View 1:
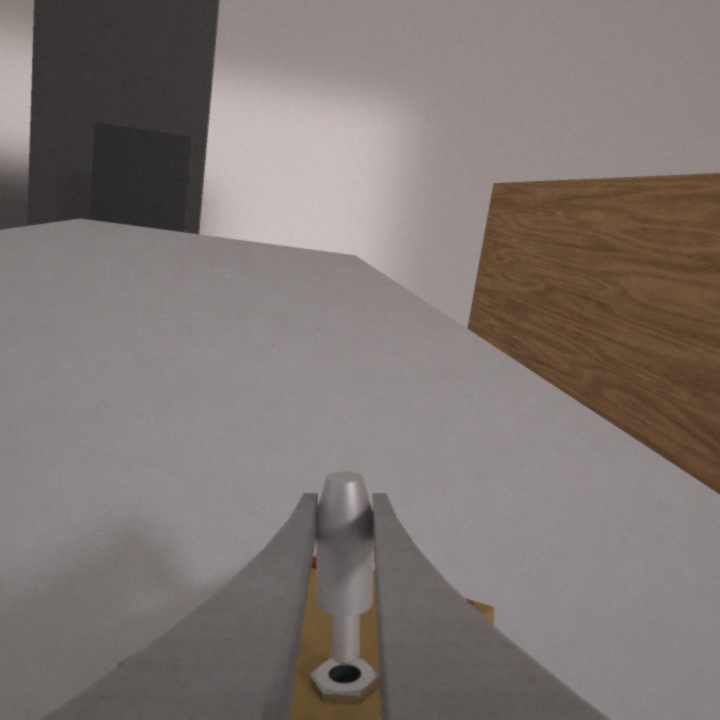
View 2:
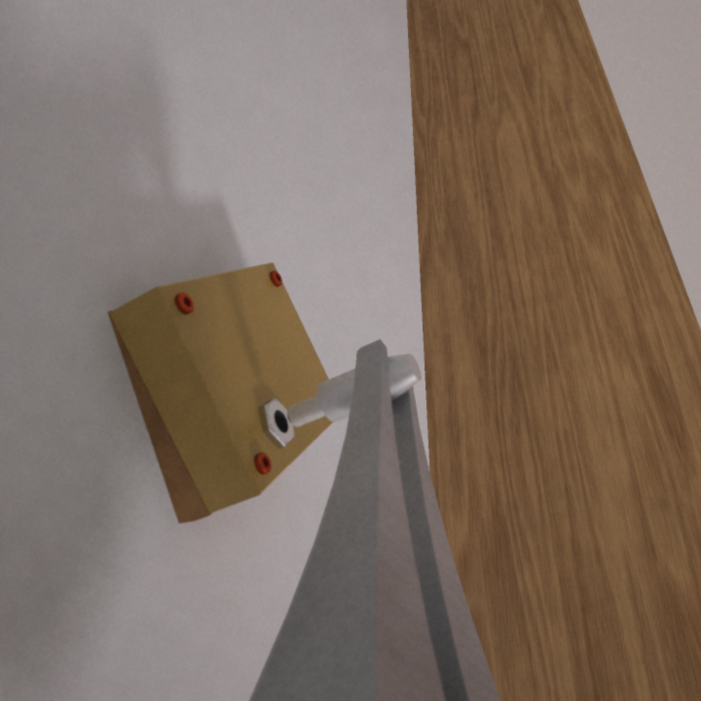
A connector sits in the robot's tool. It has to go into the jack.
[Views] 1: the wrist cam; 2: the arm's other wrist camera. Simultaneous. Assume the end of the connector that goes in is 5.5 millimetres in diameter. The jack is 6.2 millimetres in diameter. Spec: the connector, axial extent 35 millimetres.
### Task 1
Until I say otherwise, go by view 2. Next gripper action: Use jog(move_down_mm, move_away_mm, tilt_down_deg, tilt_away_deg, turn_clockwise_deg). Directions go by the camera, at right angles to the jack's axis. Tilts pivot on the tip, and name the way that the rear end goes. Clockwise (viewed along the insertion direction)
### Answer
jog(-0.1, 0.1, 0, 0, 0)
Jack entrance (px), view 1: [344, 673]
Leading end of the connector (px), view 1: [344, 658]
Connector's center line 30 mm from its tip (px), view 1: [344, 502]
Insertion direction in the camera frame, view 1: [0.00, 0.99, 0.13]
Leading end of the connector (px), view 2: [291, 417]
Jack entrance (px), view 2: [281, 421]
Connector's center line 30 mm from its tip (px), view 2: [396, 374]
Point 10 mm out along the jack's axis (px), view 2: [314, 407]
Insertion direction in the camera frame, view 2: [-0.86, 0.38, 0.35]
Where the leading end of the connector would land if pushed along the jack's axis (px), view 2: [281, 421]
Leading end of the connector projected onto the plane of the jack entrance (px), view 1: [344, 674]
